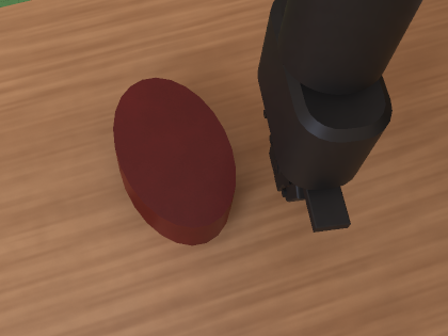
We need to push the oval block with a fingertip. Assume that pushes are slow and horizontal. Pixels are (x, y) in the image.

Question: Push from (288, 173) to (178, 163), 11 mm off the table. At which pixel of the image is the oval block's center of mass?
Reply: (173, 159)

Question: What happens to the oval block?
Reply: It slides along with almost no turn.
